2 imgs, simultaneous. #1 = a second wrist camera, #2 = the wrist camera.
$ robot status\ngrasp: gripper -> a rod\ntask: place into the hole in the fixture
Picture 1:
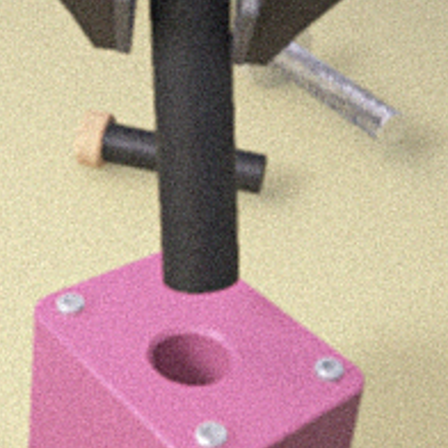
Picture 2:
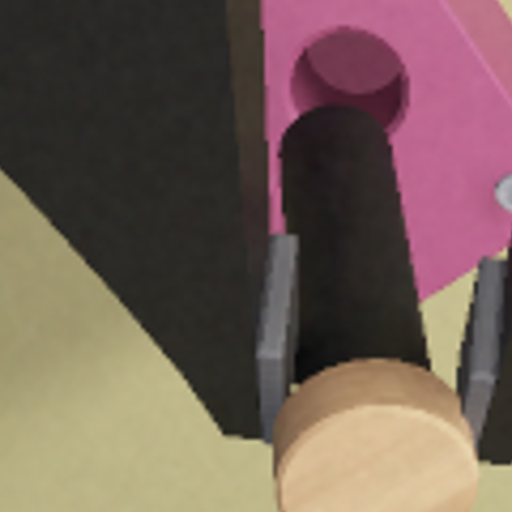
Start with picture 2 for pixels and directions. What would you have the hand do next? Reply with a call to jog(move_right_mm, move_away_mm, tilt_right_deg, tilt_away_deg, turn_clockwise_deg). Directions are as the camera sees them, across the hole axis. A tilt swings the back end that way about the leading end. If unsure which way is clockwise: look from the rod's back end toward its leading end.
jog(-0.3, -3.7, -10, -10, 0)
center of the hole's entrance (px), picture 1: (192,354)
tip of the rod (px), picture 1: (201,277)
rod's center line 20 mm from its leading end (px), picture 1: (196,153)
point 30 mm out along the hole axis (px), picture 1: (212,187)
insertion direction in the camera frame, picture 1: [-0.13, 0.91, 0.39]
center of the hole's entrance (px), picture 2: (346,90)
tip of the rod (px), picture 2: (335,155)
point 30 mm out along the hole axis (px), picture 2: (327,175)
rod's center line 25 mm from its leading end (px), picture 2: (352,287)
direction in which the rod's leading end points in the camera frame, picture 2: [-0.14, -0.64, 0.75]
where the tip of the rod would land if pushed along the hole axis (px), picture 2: (342,123)
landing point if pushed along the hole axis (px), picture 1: (193,339)
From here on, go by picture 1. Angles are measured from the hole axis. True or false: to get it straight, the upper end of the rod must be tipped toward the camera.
True
